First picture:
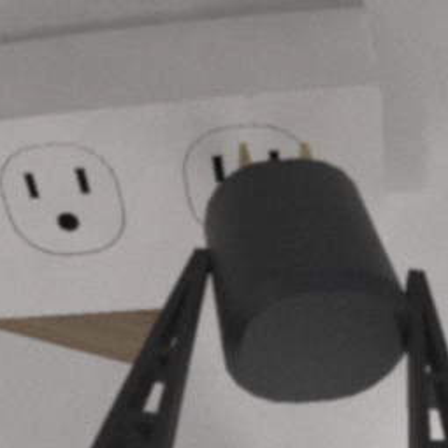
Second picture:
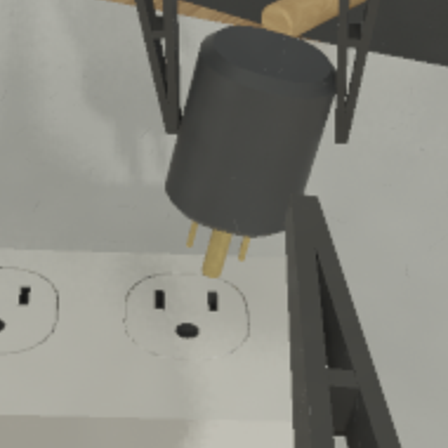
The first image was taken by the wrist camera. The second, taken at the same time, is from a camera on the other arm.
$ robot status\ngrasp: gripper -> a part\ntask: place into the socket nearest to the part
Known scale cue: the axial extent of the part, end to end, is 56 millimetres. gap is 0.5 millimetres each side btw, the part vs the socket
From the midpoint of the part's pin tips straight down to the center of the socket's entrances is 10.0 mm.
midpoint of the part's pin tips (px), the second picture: (213, 259)
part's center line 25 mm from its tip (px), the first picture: (290, 242)
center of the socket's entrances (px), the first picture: (249, 185)
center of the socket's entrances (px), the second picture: (186, 314)
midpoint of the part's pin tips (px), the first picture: (270, 177)
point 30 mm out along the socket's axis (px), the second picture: (194, 210)
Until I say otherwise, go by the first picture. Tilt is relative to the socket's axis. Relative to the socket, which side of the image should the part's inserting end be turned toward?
Right
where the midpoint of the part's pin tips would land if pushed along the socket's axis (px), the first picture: (271, 152)
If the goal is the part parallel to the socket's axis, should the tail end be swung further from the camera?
yes
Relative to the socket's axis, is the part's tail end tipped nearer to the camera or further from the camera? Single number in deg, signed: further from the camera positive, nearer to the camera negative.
-4
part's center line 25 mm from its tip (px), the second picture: (238, 171)
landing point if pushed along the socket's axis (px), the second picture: (210, 292)
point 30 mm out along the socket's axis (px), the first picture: (243, 269)
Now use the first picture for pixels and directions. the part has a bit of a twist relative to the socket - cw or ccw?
cw
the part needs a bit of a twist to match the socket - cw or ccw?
ccw
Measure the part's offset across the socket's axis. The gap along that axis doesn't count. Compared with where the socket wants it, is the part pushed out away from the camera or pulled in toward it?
Pulled in
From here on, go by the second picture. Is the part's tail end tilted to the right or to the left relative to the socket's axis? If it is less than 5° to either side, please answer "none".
right
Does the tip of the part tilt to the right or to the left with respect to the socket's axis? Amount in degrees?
9° left
